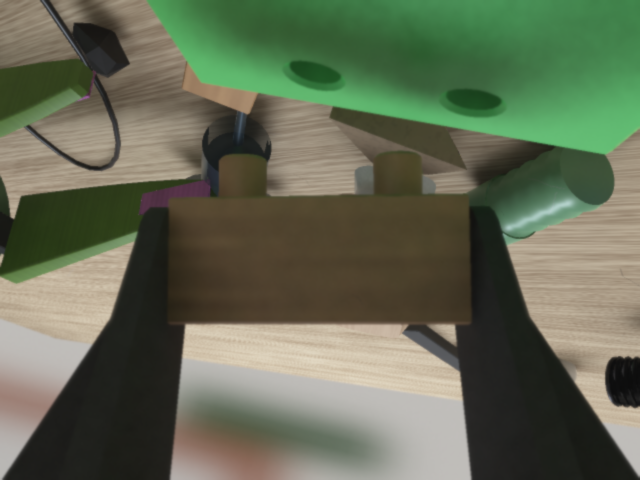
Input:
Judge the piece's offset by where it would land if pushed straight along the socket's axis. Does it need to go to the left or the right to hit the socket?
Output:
right
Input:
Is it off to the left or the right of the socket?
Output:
left
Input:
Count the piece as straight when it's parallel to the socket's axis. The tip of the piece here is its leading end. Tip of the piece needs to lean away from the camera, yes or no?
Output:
Yes
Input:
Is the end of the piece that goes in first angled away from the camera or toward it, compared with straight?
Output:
toward
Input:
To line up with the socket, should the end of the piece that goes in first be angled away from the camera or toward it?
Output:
away
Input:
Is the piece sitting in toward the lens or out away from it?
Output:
out
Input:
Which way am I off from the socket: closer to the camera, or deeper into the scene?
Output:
Deeper into the scene.
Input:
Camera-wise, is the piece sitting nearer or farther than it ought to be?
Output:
farther
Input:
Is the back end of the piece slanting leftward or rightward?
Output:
It slants rightward.
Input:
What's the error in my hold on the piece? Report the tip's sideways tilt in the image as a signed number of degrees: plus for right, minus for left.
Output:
-13°
